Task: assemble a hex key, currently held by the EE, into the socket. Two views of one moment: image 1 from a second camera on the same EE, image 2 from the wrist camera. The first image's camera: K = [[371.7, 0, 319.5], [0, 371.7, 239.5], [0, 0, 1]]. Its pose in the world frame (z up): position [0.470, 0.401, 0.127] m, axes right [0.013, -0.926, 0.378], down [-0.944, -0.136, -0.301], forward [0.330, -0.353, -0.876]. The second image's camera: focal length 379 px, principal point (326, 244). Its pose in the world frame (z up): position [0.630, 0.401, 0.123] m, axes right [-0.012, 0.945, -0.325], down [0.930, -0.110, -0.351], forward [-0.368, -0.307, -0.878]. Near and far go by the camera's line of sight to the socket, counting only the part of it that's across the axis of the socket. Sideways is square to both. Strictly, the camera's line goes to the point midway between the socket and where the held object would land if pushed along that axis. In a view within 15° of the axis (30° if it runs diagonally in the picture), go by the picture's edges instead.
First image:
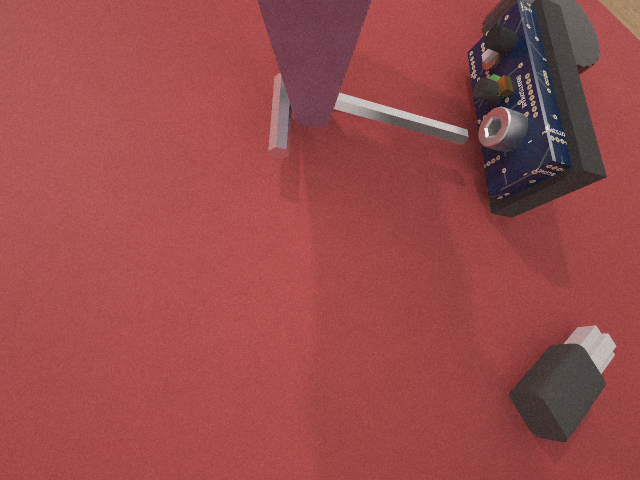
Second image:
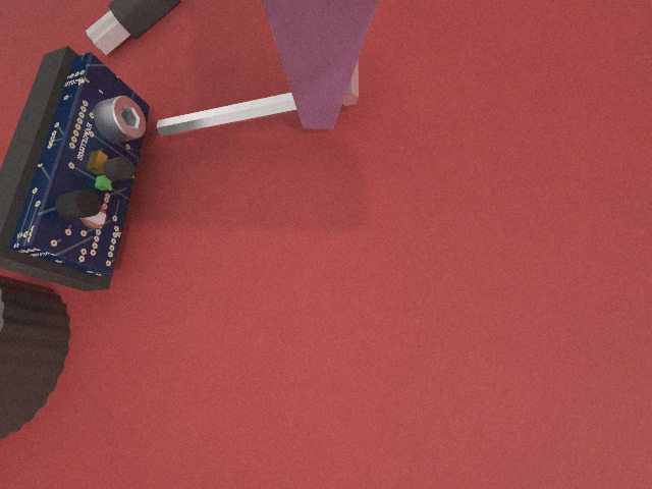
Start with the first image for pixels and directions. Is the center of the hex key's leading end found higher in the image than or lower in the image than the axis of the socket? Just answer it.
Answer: lower
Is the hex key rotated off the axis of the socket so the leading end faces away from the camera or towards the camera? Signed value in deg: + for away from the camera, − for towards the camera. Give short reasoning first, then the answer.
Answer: Leading end at (463, 137)
50 mm back along its center line: (330, 100)
If it were straight, that would be at (332, 98)
The difference has a component of 1.8 px away from the camera
At about 1.03 px/mm, that's 1.8 / 1.03 = 1.7 mm
Its tail end leans asin(1.7 / 50) = 2° that way, so its leading end points towards the camera
Answer: -2
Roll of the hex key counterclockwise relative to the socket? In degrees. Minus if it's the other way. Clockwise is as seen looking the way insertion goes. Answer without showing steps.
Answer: 1
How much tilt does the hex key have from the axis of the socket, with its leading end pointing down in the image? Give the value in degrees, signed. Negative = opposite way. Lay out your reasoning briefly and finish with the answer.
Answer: Leading end at (463, 137)
50 mm back along its center line: (330, 100)
If it were straight, that would be at (332, 98)
The difference has a component of 2.3 px down in the image
At about 3.52 px/mm, that's 2.3 / 3.52 = 0.7 mm
Its tail end leans asin(0.7 / 50) = 1° that way, so its leading end points up in the image
Answer: -1
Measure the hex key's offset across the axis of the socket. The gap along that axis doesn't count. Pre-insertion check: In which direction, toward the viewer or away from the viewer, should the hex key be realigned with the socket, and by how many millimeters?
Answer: Toward the viewer, 5.7 mm
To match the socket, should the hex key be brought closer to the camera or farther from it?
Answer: Closer
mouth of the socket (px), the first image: (492, 126)
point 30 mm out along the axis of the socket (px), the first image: (418, 103)
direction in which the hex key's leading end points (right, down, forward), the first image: [0.94, 0.14, 0.32]
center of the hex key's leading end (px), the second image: (161, 128)
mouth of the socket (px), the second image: (130, 117)
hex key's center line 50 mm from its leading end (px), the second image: (300, 100)
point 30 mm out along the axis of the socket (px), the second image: (210, 95)
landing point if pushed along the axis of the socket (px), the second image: (149, 131)
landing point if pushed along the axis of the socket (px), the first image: (474, 140)
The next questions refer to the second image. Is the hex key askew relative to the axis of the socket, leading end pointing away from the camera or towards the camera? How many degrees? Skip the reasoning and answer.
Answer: towards, 1 degree
